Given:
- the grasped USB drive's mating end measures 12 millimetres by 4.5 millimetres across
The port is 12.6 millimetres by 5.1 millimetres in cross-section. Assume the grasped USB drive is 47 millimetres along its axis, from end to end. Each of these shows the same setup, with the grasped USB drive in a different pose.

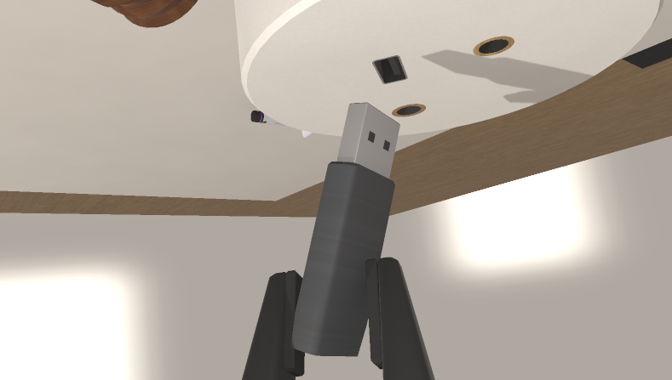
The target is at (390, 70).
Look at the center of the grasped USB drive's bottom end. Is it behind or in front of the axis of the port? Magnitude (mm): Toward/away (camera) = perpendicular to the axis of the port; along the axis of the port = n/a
in front, 9.6 mm

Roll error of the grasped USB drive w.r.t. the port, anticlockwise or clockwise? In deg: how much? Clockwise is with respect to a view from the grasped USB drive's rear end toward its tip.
anticlockwise, 23°

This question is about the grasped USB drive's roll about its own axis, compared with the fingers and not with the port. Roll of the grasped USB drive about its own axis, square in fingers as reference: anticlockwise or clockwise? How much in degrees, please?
anticlockwise, 22°

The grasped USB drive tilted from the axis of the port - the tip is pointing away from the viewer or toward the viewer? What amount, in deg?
toward, 1°

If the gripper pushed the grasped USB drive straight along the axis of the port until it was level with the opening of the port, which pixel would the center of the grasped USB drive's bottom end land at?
(367, 54)

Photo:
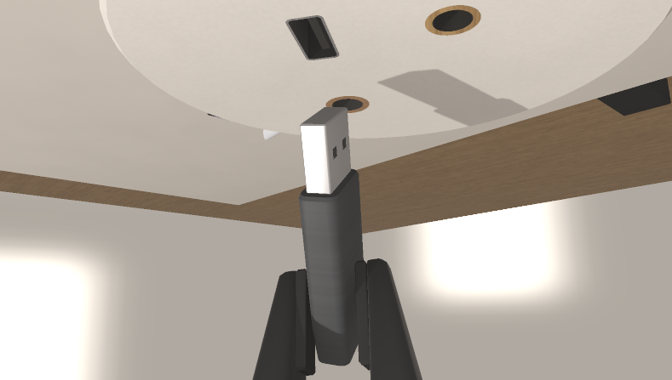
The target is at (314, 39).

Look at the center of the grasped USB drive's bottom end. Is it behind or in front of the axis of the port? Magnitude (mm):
behind, 6.0 mm

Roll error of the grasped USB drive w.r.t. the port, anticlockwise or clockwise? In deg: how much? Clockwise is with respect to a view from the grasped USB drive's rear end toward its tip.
anticlockwise, 7°

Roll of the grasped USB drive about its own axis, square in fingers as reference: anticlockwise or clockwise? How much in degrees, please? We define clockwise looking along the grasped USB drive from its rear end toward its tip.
anticlockwise, 8°

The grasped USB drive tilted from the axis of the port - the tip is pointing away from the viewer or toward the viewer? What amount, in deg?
toward, 35°

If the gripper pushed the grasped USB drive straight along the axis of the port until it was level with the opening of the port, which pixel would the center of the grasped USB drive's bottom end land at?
(323, 57)

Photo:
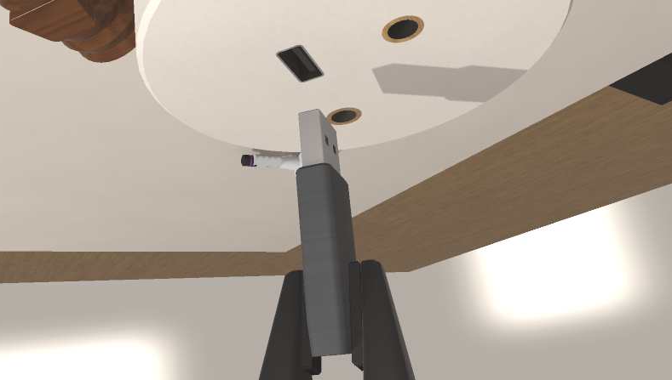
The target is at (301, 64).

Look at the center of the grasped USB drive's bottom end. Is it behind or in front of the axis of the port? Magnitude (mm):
behind, 4.4 mm

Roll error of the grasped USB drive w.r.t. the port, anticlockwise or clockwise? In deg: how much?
clockwise, 3°

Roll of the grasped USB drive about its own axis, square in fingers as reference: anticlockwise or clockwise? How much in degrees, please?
0°

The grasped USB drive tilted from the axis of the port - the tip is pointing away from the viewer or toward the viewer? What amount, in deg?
toward, 1°

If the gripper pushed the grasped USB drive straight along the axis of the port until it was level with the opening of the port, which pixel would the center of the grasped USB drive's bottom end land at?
(310, 74)

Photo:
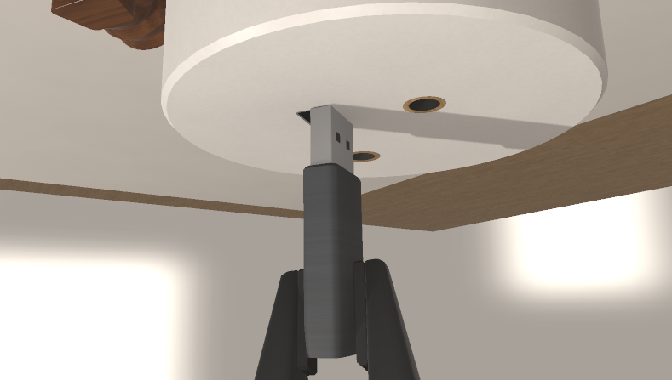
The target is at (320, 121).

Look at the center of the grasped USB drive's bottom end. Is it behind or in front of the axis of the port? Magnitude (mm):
in front, 3.2 mm

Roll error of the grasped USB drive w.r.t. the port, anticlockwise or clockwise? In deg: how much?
anticlockwise, 1°

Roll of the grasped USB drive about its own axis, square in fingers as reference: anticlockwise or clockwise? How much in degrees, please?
anticlockwise, 6°

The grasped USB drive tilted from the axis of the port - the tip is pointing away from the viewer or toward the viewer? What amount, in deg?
0°

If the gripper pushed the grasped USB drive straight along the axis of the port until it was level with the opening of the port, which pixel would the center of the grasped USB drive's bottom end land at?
(332, 115)
